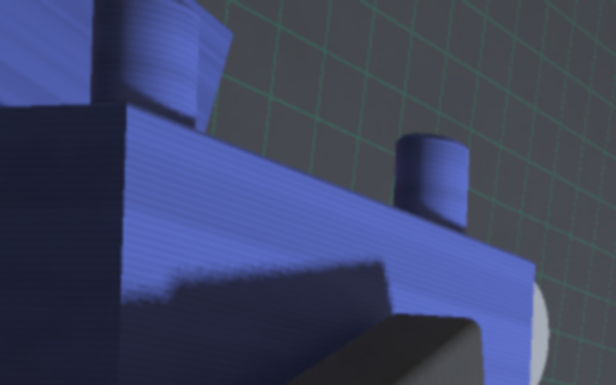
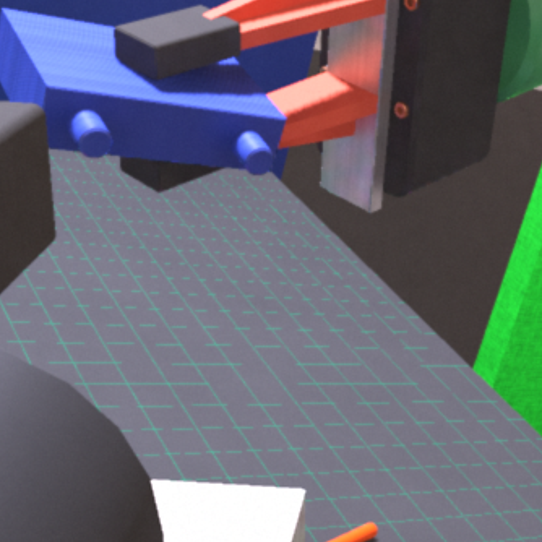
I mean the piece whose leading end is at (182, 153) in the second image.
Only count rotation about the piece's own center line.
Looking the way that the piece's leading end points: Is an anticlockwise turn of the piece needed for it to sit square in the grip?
no
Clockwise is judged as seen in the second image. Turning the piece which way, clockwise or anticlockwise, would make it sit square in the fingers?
anticlockwise
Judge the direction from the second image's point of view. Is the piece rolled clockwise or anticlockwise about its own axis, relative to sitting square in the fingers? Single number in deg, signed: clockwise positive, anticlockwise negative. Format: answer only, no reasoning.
15
